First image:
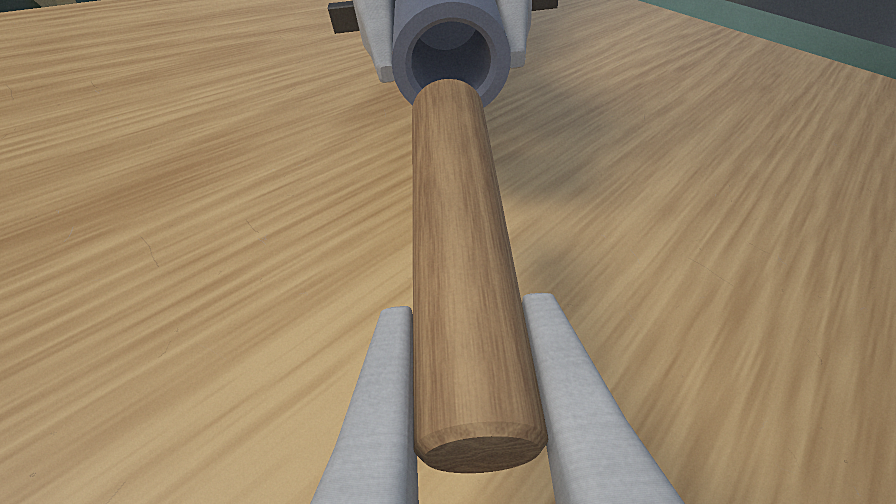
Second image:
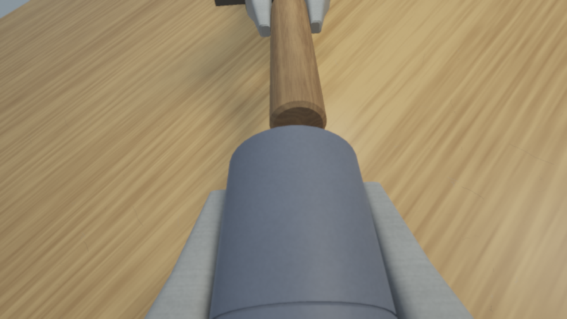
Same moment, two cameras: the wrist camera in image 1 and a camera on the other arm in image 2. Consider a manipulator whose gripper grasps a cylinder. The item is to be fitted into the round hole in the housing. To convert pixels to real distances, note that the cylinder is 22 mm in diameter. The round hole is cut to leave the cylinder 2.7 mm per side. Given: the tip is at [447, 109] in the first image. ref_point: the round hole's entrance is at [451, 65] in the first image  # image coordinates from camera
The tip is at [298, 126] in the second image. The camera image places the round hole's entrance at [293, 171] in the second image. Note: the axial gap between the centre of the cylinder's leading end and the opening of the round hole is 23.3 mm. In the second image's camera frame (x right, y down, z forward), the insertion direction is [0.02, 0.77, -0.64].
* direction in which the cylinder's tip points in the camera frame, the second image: [0.02, 0.77, -0.64]
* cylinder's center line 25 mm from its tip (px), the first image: [452, 159]
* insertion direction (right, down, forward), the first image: [-0.06, -0.75, 0.65]
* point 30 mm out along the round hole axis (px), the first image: [457, 114]
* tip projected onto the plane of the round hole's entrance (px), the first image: [443, 73]
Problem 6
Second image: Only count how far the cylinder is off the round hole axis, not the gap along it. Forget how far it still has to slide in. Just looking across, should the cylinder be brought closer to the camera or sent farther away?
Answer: closer
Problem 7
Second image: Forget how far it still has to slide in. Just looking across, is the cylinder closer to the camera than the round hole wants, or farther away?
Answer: farther away
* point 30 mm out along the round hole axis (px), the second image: [289, 110]
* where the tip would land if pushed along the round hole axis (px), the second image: [302, 175]
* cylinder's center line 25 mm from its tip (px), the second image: [294, 86]
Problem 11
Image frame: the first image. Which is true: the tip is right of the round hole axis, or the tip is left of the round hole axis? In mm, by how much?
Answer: 2.9 mm left
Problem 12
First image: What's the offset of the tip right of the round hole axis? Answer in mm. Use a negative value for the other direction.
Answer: -2.9
